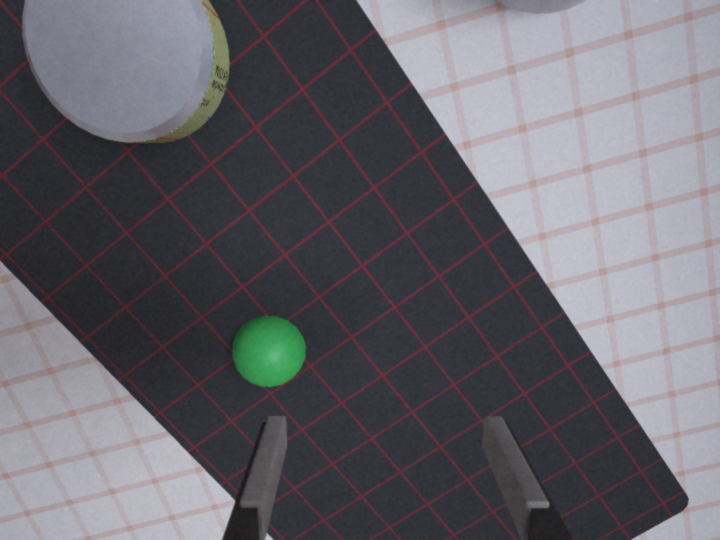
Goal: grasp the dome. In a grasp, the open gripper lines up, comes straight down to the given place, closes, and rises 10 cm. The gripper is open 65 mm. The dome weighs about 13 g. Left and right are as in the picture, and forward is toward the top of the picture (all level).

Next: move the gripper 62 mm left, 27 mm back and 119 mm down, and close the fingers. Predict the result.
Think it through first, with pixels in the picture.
Open fingertips: [214, 352] and [323, 353]
Their height above the table: 5 mm
Way in: clear.
The fingers overlap it by 17 mm from their tips.
Width at the pads: 42 mm
Once gripped, the pads press on it about 15° from head-on.
Weight: about 13 g
Center of mass: [267, 355], 0 mm horizontally from the middle of where it's gripped
The pads can hold that.
Answer: It's held firmly, and lifts cleanly.

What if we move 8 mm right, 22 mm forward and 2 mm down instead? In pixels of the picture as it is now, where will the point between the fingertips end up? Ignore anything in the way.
[409, 367]

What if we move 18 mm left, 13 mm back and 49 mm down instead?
[337, 391]
